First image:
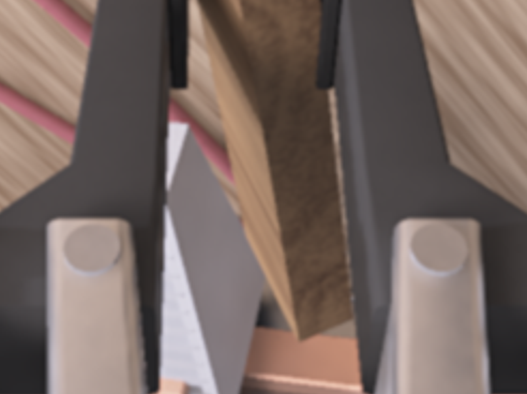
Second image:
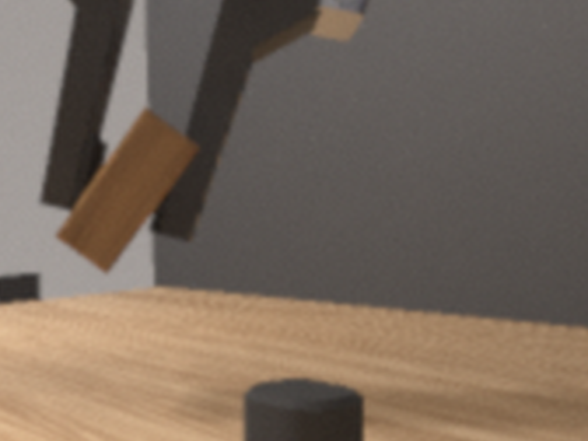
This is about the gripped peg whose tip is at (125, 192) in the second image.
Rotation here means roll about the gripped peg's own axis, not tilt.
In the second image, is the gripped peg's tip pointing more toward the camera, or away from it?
Toward
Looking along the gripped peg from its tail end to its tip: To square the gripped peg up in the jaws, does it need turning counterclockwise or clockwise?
Clockwise
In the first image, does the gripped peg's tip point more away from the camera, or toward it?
Away
